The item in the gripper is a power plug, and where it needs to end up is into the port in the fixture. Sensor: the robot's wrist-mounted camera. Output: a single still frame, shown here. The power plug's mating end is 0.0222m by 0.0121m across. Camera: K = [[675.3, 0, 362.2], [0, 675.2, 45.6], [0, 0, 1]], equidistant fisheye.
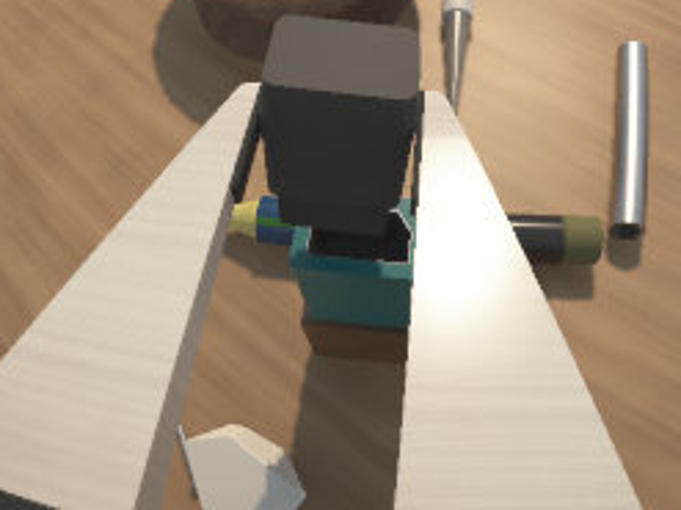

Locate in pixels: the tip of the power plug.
(335, 206)

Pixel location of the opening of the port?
(360, 233)

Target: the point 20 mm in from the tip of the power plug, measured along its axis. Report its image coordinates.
(338, 154)

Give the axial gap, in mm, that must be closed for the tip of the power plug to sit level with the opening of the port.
11.4 mm

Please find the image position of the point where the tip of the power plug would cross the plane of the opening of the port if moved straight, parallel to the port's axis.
(340, 230)

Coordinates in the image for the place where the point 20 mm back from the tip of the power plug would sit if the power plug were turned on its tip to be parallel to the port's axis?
(325, 157)

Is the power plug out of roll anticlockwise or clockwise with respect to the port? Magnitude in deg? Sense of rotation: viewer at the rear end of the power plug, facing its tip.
2° anticlockwise

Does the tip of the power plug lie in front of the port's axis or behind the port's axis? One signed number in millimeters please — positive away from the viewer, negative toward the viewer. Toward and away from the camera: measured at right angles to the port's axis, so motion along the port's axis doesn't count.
1.9

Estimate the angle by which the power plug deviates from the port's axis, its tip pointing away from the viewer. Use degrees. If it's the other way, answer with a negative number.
-1

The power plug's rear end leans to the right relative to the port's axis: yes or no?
Yes

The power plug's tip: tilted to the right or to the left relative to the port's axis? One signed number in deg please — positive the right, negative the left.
-7
